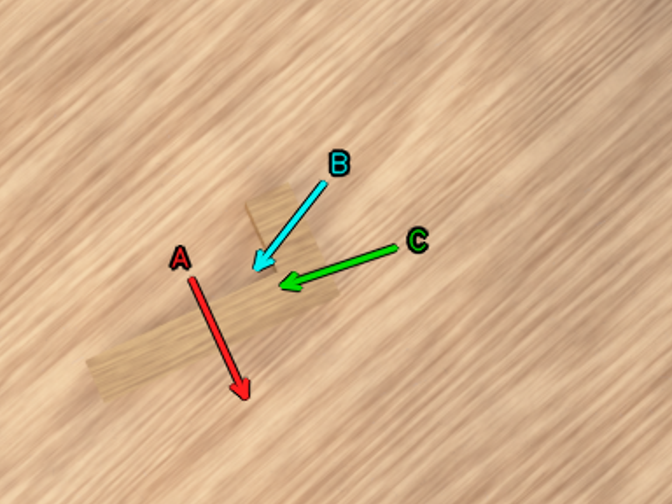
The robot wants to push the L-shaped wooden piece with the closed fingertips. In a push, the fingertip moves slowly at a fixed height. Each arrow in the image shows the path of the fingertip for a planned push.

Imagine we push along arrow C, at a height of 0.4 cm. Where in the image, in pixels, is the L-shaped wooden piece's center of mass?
[229, 304]

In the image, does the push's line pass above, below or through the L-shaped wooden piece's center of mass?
Through it

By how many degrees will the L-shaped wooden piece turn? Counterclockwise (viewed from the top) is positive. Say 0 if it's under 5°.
0
